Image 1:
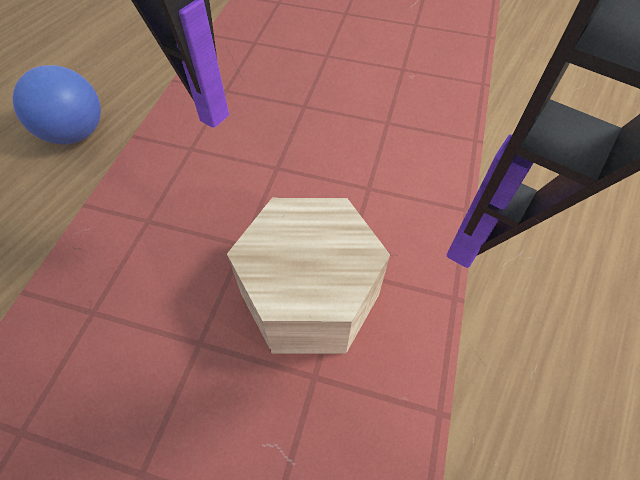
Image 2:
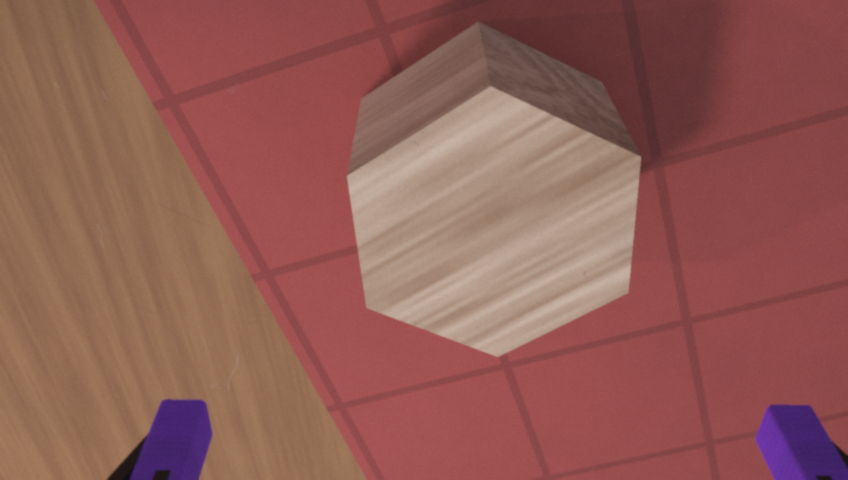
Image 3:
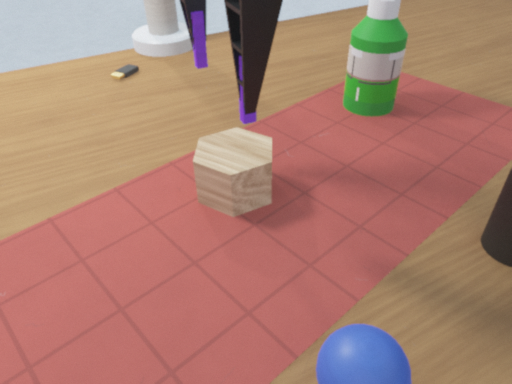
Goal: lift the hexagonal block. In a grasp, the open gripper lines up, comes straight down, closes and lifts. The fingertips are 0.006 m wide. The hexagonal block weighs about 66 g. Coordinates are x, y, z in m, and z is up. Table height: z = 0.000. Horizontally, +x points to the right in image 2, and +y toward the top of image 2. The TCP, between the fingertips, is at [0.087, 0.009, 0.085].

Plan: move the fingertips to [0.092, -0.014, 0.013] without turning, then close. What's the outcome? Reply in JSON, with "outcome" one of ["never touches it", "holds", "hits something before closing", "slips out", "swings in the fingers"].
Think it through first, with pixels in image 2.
Open fingertips: [308, 273] and [648, 277]
Their height above the table: 0.013 m
Way in: clear.
The fingers overlap it by 0.025 m from their tips.
They meet a corner or a slope.
That's too steep for friction to hold.
Answer: {"outcome": "slips out"}

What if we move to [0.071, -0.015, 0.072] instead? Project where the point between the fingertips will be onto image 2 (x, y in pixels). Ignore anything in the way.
[387, 457]

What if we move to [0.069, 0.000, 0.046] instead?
[382, 311]

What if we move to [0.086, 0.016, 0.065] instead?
[469, 307]

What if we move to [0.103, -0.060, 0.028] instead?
[519, 443]

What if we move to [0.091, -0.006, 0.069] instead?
[496, 413]
